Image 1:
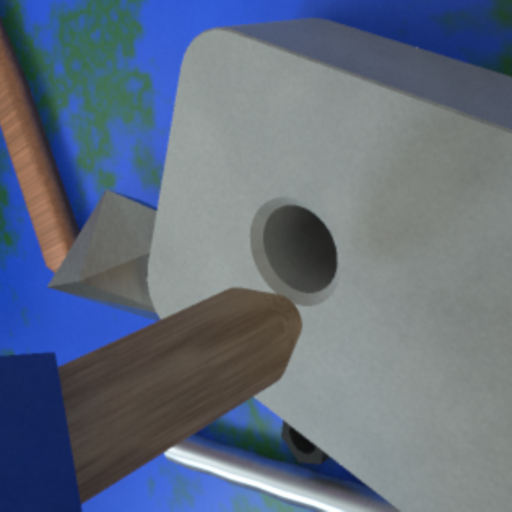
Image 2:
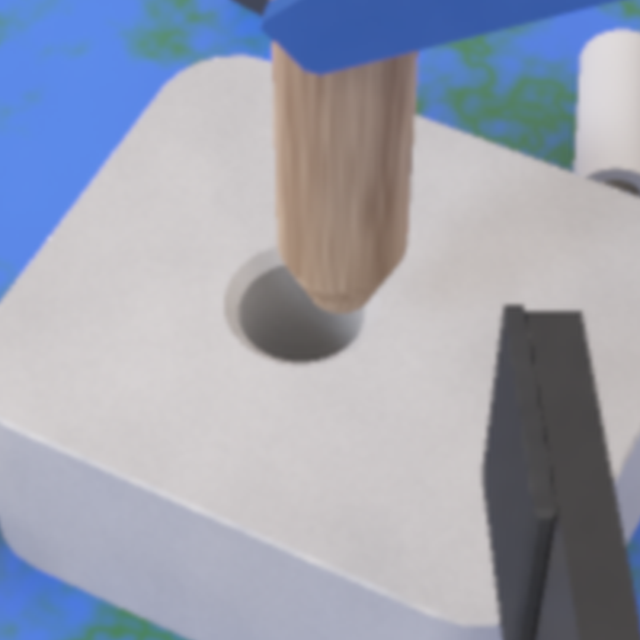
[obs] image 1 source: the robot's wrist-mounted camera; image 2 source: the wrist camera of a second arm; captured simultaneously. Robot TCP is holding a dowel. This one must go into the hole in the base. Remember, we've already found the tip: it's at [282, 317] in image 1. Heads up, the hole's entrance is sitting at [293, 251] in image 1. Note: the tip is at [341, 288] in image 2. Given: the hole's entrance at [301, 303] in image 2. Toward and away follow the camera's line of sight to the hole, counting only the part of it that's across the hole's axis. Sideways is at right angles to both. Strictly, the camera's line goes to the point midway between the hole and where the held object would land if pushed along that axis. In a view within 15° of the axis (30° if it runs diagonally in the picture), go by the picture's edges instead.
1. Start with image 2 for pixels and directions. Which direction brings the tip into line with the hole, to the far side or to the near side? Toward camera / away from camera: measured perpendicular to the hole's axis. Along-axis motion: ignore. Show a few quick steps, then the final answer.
Image 2: tip at [341, 288], hole at [301, 303]
Image 1: tip at [282, 317], hole at [293, 251]
Let g be the gap along the axis, d the offset away from image 2's camera, and s the offset to the right in image 2
s ≈ 4.3 mm
In image 2 it looks 1.5 mm out along the axis: 0.62 g + 0.78 d - 0.01 s = 1.5
In image 1 it looks 5.6 mm out along the axis: 0.64 g - 0.25 d - 0.73 s = 5.6
Solving: g = 11.0 mm, d = -6.8 mm
So: far side

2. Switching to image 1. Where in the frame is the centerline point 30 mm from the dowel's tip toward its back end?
[132, 398]

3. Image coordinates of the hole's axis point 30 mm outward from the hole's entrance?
[161, 309]

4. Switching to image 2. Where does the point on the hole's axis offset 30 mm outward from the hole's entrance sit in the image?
[300, 114]

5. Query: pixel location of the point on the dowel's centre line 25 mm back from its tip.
[344, 123]

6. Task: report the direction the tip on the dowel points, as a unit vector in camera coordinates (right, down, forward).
[0.04, 0.56, 0.83]

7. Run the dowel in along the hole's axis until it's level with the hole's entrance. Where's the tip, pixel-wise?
[340, 351]

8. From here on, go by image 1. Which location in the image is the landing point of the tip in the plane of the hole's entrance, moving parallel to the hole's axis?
[324, 295]

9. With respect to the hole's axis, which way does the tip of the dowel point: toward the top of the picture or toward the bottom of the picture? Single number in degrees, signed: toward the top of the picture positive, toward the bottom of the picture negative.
0
